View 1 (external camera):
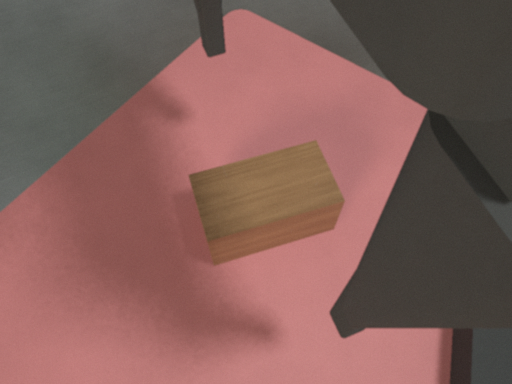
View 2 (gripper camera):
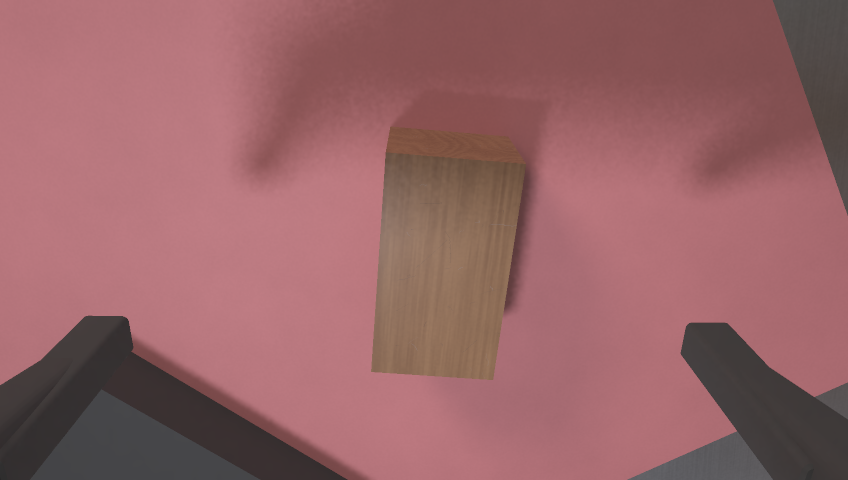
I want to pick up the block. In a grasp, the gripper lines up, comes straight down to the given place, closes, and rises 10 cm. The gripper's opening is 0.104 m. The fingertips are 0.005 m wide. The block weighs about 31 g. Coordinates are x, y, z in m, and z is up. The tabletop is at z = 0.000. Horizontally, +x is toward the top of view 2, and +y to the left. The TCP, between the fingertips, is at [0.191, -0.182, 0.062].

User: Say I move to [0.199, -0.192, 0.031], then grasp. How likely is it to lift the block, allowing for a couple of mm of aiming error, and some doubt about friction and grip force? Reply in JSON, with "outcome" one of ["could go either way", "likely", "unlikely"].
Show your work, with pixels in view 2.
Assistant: Open fingertips: [226, 233] and [677, 239]
Their height above the table: 0.031 m
Way in: clear.
Between the pads: nothing. They close 0.002 m short of it.
Answer: {"outcome": "unlikely"}

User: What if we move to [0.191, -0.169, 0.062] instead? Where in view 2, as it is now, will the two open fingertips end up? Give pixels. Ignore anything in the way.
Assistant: [60, 333] and [612, 339]

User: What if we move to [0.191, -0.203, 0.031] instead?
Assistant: [278, 264] and [717, 270]

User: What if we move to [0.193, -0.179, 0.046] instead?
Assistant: [143, 287] and [636, 293]

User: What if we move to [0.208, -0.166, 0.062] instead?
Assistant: [22, 250] and [606, 258]
